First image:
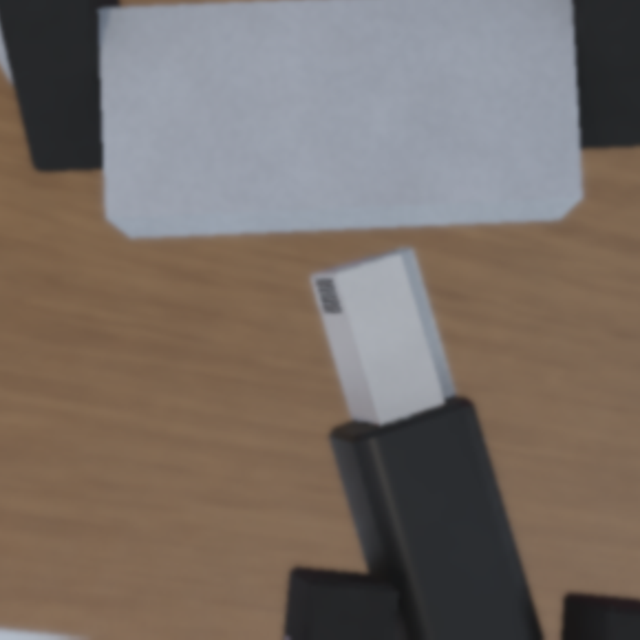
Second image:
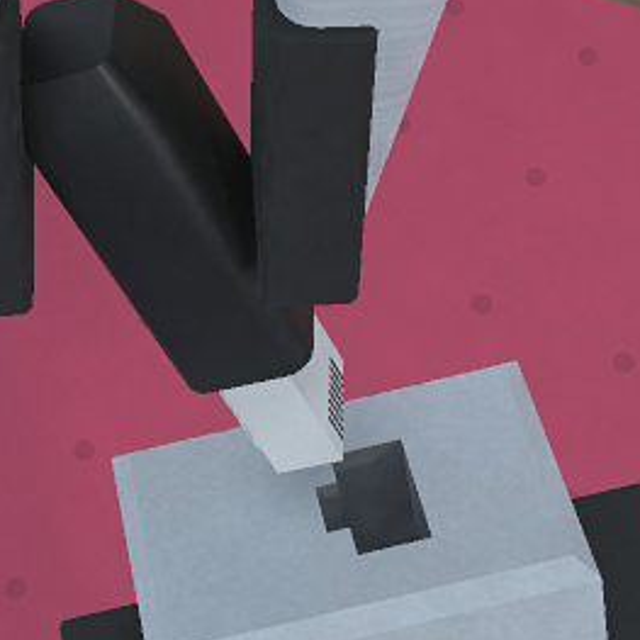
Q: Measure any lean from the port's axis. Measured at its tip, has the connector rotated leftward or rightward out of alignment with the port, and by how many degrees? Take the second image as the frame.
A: Rightward, 14°

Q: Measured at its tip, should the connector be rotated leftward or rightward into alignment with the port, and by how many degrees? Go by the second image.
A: Leftward, 14°

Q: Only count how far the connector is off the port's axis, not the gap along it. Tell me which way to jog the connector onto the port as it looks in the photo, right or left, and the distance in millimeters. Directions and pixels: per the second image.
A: Right, 4.9 millimeters

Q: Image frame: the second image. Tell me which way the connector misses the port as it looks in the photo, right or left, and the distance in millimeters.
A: Left, 4.9 millimeters

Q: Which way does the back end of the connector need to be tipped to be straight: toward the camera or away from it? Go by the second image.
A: The back end needs to be tipped away from the camera.

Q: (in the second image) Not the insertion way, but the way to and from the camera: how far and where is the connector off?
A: 7.3 mm too far from the camera

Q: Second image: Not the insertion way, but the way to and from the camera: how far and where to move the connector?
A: 7.3 mm closer to the camera

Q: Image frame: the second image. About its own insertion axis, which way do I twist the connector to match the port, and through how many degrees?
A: Counterclockwise, through 14 degrees.

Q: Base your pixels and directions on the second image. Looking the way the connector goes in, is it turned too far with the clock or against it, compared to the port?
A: With it
